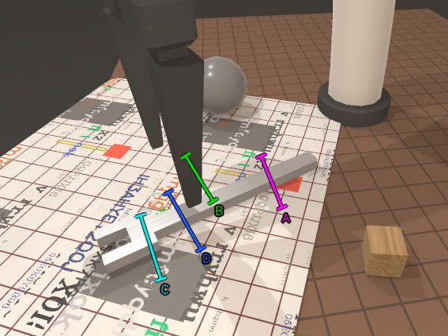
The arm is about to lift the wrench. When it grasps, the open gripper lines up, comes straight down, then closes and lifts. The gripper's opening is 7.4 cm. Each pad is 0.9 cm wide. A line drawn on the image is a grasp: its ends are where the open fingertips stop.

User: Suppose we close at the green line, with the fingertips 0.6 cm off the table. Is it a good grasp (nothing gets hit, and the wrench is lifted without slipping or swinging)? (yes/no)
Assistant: no
